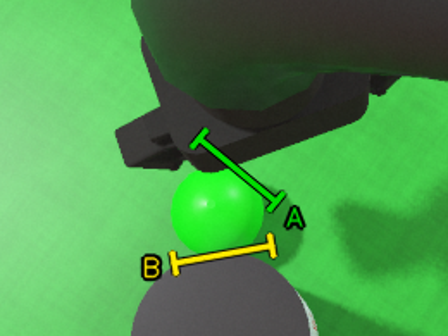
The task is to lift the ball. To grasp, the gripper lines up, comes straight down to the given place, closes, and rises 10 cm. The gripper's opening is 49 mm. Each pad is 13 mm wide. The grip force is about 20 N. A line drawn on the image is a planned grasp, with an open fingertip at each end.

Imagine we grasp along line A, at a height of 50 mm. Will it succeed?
No.
